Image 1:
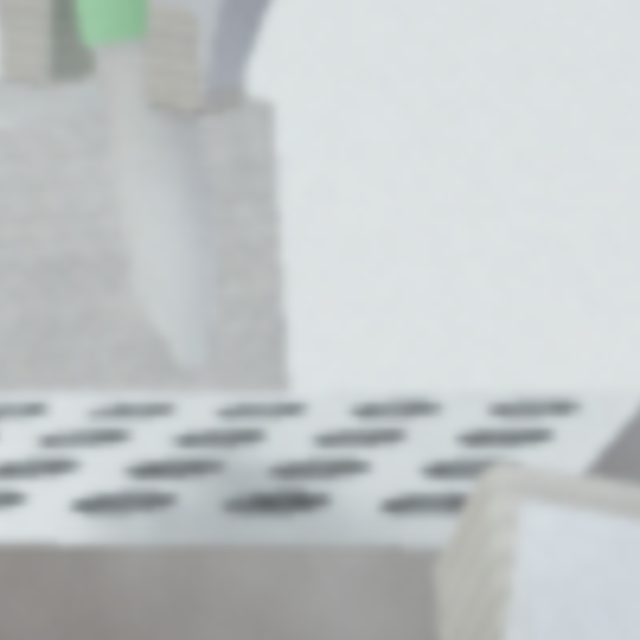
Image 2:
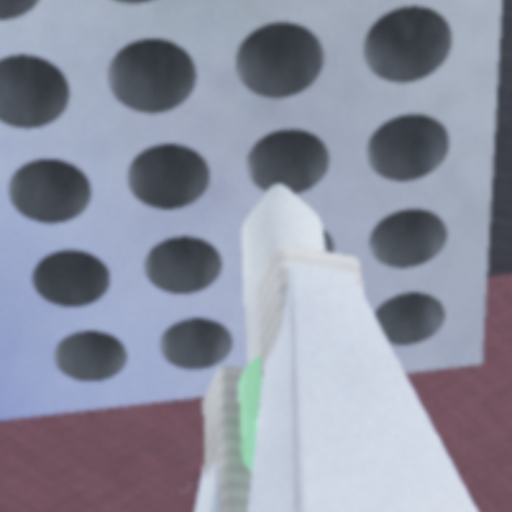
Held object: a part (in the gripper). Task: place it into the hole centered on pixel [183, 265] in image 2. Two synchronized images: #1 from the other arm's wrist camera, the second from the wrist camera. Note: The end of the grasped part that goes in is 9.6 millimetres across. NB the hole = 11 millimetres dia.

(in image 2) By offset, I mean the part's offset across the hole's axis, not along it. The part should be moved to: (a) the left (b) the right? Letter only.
a
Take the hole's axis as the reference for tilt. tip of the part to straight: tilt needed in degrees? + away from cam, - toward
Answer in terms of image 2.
-5°
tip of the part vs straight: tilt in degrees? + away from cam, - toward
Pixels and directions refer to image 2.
+5°
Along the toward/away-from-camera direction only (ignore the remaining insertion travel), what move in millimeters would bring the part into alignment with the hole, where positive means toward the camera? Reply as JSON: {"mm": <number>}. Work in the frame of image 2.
{"mm": -18.0}
